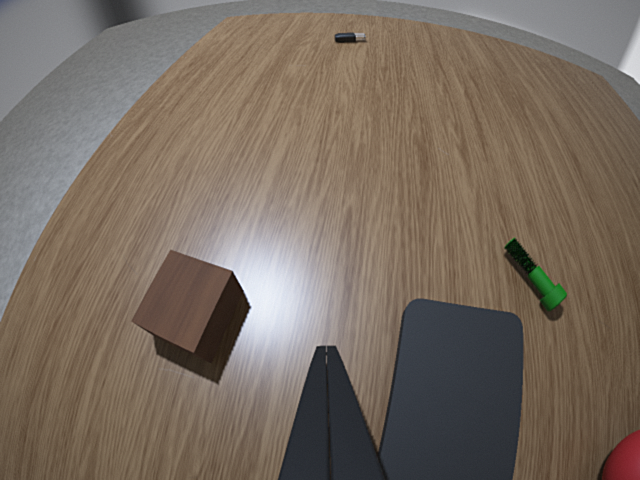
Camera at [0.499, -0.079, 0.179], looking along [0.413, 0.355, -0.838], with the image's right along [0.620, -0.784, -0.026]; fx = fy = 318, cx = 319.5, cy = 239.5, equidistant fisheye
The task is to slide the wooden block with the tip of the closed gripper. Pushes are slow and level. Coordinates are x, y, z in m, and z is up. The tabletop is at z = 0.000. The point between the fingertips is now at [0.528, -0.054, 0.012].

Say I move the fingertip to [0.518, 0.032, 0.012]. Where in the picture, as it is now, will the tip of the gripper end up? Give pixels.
[205, 274]

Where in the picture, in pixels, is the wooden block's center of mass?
[188, 305]

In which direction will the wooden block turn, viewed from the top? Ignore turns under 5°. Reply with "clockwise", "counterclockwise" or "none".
counterclockwise
